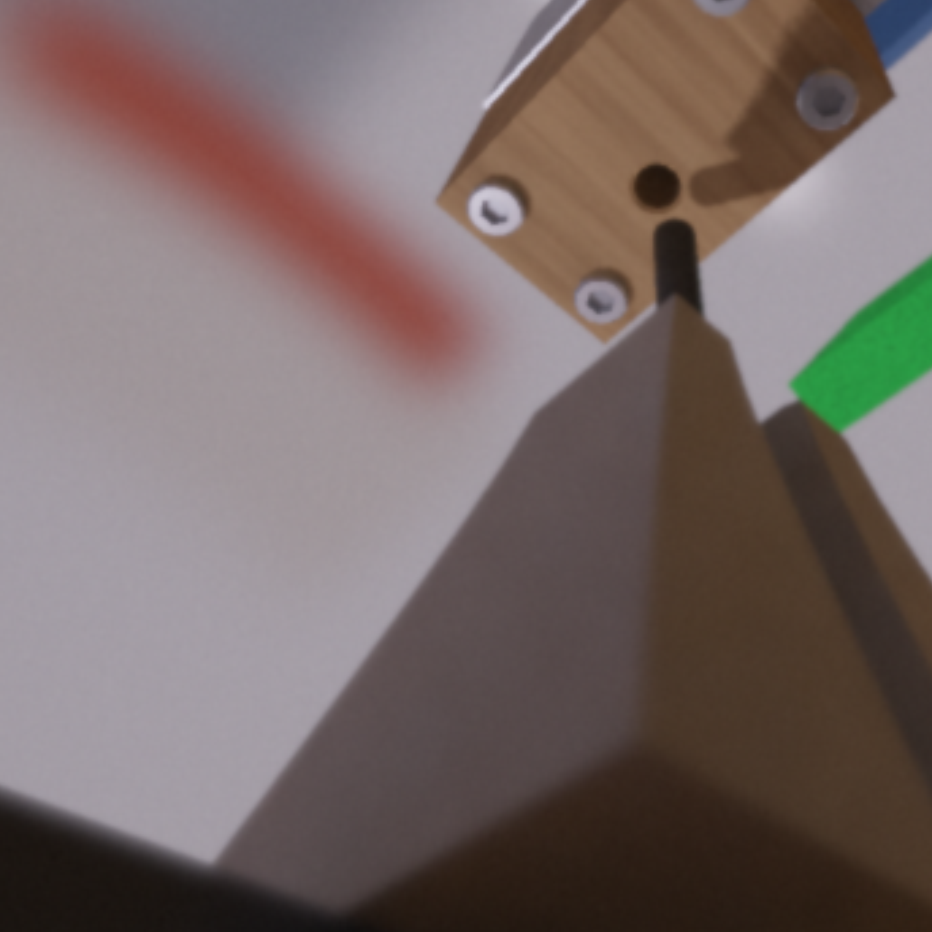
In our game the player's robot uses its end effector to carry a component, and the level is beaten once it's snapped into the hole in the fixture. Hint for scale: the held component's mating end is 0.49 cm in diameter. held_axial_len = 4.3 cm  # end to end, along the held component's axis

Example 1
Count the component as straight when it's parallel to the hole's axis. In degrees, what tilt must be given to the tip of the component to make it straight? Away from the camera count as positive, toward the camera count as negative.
+5.1°

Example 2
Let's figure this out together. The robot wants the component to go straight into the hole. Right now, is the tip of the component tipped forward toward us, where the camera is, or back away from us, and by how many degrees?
Forward toward us, 5.1 degrees.

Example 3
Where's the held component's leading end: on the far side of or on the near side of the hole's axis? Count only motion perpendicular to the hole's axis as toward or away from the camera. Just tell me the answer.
Far side

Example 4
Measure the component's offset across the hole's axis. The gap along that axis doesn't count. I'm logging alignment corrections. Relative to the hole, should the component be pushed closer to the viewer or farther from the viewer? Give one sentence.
It should be pushed closer to the viewer.

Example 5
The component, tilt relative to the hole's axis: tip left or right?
Left

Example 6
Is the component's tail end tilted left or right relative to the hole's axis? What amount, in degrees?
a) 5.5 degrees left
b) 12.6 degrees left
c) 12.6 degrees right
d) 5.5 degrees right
d
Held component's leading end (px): [674, 236]
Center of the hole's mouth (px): [657, 188]
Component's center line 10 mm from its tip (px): [678, 287]
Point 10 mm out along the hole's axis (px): [652, 225]
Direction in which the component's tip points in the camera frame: [-0.06, -0.66, 0.75]

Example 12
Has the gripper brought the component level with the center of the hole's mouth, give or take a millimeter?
No
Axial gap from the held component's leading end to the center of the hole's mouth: 8.6 mm
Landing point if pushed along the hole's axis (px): [677, 203]
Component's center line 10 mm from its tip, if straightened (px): [670, 279]
